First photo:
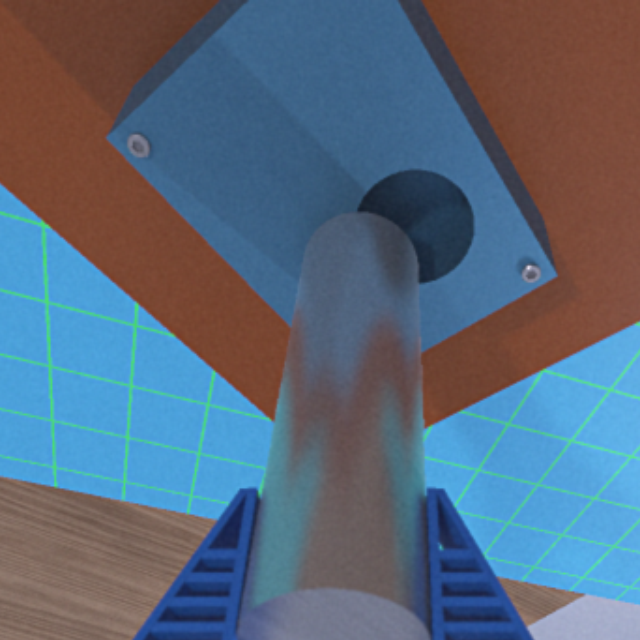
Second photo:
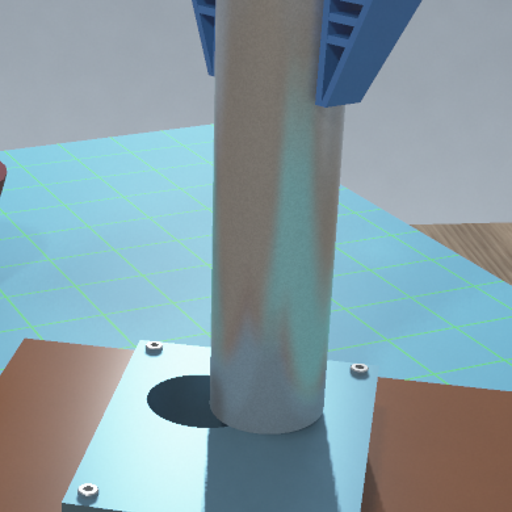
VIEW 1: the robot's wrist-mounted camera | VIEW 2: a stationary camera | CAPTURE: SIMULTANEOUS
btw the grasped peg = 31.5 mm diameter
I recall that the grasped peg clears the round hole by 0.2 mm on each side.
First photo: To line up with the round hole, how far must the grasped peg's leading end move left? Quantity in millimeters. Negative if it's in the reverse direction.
-14.3

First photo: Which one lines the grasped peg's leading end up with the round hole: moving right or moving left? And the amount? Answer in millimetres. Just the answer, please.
Right, 14.3 mm

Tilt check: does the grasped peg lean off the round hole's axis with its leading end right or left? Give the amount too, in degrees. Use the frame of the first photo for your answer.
0 deg

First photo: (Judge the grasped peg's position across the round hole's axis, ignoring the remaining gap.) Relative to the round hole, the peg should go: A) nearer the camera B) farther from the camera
A

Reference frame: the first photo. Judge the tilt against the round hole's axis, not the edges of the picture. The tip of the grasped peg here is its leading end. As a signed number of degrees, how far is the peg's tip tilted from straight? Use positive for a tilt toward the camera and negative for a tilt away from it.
-4°

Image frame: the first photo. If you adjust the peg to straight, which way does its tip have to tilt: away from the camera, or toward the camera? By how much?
Toward the camera, 4 degrees

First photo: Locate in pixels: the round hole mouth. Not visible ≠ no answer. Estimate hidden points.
[414, 230]

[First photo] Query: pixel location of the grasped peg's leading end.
[360, 269]

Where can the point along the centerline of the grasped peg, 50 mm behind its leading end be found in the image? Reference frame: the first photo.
[352, 380]

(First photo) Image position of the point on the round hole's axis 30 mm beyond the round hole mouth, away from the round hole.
[416, 298]

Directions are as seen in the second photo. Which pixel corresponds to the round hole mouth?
[202, 400]

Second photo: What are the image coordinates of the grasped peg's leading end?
[266, 403]

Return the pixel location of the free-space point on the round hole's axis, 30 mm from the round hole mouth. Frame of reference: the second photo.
[208, 302]

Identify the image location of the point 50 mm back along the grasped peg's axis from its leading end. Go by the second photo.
[273, 238]

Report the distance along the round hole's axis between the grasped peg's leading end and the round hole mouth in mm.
1.2 mm

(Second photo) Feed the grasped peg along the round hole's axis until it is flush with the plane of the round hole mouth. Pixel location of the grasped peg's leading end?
[266, 407]

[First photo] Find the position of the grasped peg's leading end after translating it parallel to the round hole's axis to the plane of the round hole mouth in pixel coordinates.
[360, 266]
